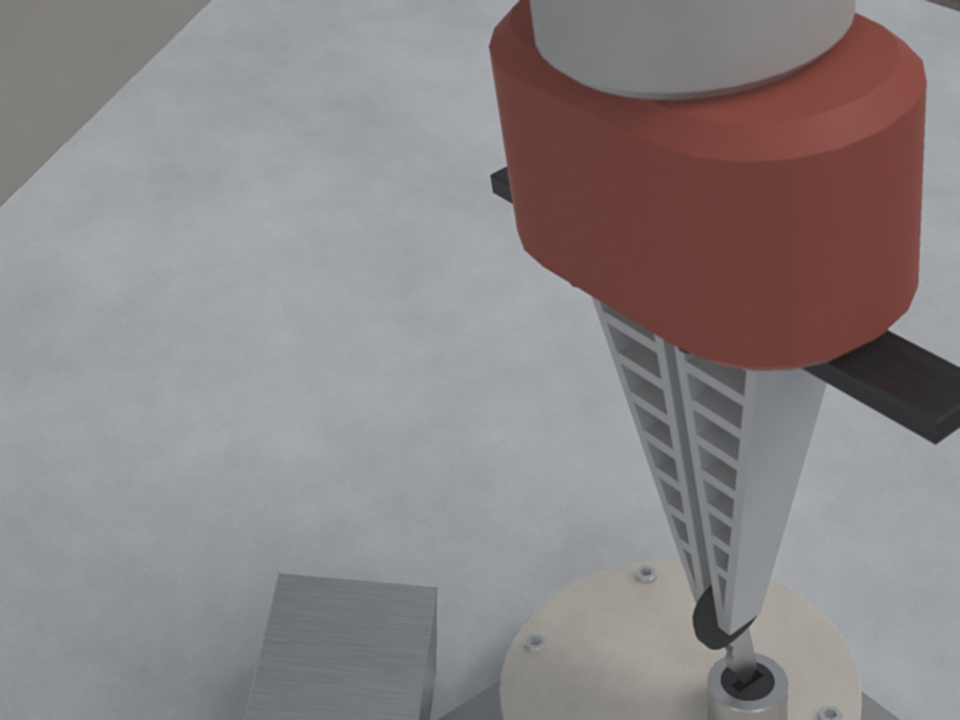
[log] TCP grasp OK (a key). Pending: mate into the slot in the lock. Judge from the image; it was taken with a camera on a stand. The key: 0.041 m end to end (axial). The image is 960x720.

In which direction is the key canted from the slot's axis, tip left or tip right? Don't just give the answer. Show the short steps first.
Tip at (743, 679)
10 mm back along its center line: (739, 657)
If it were straight, that would be at (744, 653)
The difference has a component of 5.2 px left
At about 3.83 px/mm, that's 5.2 / 3.83 = 1.4 mm
Its tail end leans asin(1.4 / 10) = 8° that way, so its tip points right
Answer: right
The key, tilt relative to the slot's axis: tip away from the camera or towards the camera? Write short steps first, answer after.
Tip at (743, 679)
10 mm back along its center line: (739, 657)
If it were straight, that would be at (744, 653)
The difference has a component of 3.7 px towards the camera
At about 2.8 px/mm, that's 3.7 / 2.8 = 1.3 mm
Its tail end leans asin(1.3 / 10) = 7° that way, so its tip points away from the camera
Answer: away
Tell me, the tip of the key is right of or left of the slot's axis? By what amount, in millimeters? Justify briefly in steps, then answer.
Tip at (743, 679), slot at (747, 680)
Gap along the axis ≈ 0.4 mm
Pushed straight in, it lands at (743, 680)
Its miss has a component of 3.6 px left
Scale that way ≈ 3.78 px/mm
Offset = 3.6 / 3.78 = 1.0 mm
Answer: 1.0 mm left
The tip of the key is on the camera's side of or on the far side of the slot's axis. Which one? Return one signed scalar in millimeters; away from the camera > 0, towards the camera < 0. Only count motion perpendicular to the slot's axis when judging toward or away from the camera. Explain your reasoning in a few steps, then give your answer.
Tip at (743, 679), slot at (747, 680)
Gap along the axis ≈ 0.4 mm
Pushed straight in, it lands at (743, 680)
Its miss has a component of 0.3 px away from the camera
Scale that way ≈ 2.8 px/mm
Offset = 0.3 / 2.8 = 0.1 mm
Answer: 0.1
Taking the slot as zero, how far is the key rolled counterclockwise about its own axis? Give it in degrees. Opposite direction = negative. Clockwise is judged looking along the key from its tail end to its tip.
0
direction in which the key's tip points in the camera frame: [0.24, 0.72, 0.65]
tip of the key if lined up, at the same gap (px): (747, 679)
